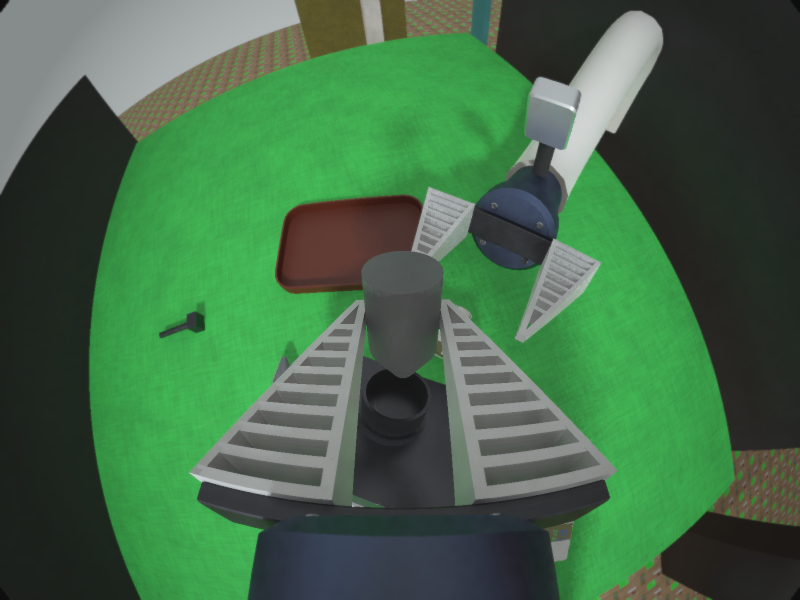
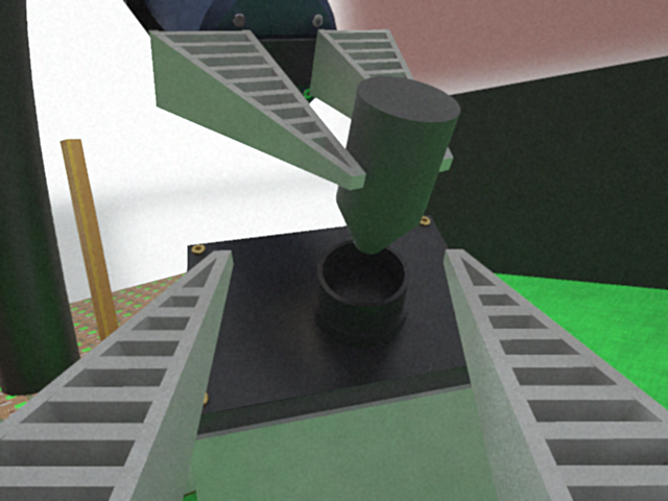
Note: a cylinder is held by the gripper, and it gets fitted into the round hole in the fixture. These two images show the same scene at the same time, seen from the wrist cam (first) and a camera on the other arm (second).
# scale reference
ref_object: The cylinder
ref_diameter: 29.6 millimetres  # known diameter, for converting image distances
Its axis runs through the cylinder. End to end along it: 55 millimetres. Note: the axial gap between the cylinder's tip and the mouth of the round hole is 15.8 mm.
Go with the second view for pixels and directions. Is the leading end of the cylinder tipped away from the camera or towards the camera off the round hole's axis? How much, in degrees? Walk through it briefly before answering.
If it were straight, the cylinder would be seen about 46° from end-on
It's seen about 51° from end-on
Its rear end leans 51 - 46 = 5° away from the camera, so its leading end points towards the camera
=> towards, 5 degrees

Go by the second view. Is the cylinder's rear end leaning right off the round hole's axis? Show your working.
Leading end at (368, 244)
50 mm back along its center line: (404, 114)
If it were straight, that would be at (381, 117)
The difference has a component of 22.3 px right
At about 3.52 px/mm, that's 22.3 / 3.52 = 6.3 mm
Its rear end leans asin(6.3 / 50) = 7° that way, so its leading end points left
=> yes

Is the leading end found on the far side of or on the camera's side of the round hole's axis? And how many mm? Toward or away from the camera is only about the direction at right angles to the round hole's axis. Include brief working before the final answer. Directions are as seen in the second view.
The second view: leading end at (368, 244), round hole at (363, 270)
The first view: leading end at (403, 370), round hole at (397, 392)
Let g be the gap along the axis, d the offset away from the second view's camera, and s the offset to the right in the second view
s ≈ 0.7 mm
In the second view it looks 9.3 mm out along the axis: 0.68 g + 0.73 d = 9.3
In the first view it looks 10.9 mm out along the axis: 0.59 g - 0.72 d + 0.37 s = 10.9
Solving: g = 15.7 mm, d = -1.9 mm
=> camera's side, 1.9 mm
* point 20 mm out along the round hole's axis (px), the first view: (403, 367)
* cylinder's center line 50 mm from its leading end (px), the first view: (402, 281)
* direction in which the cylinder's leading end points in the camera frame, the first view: [0.01, 0.80, 0.60]
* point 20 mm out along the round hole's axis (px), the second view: (367, 232)
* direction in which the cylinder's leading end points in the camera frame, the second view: [-0.16, 0.75, 0.65]
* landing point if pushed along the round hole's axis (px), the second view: (365, 274)
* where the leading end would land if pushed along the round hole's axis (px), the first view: (398, 389)

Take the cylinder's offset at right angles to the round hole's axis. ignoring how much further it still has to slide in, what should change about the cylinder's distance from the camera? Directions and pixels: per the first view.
make it closer
